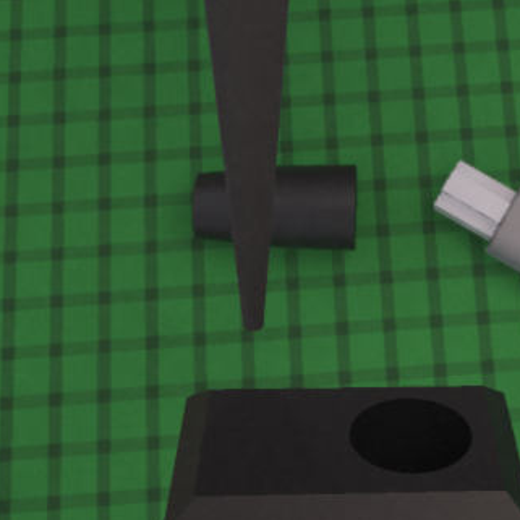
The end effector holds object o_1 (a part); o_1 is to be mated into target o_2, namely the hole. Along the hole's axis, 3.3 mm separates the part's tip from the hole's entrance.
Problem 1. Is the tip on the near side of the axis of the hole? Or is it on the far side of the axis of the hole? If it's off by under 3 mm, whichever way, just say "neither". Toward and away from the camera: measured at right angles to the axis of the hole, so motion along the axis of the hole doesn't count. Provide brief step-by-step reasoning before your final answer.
Tip at (253, 325), hole at (410, 434)
Gap along the axis ≈ 3.3 mm
Pushed straight in, it lands at (253, 361)
Its miss has a component of 73.4 px to the far side
Scale that way ≈ 7.5 px/mm
Offset = 73.4 / 7.5 = 9.8 mm
Answer: Far side

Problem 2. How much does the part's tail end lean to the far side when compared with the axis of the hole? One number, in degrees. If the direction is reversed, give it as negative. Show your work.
Tip at (253, 325)
20 mm back along its center line: (248, 95)
If it were straight, that would be at (251, 90)
The difference has a component of 4.3 px to the near side
At about 4.7 px/mm, that's 4.3 / 4.7 = 0.9 mm
Its tail end leans asin(0.9 / 20) = 3° that way, so its tip points to the far side
Answer: -3

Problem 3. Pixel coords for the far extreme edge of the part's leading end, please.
(254, 319)

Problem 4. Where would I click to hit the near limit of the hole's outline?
(414, 473)

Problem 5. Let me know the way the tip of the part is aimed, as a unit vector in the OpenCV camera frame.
[-0.02, 0.94, 0.33]
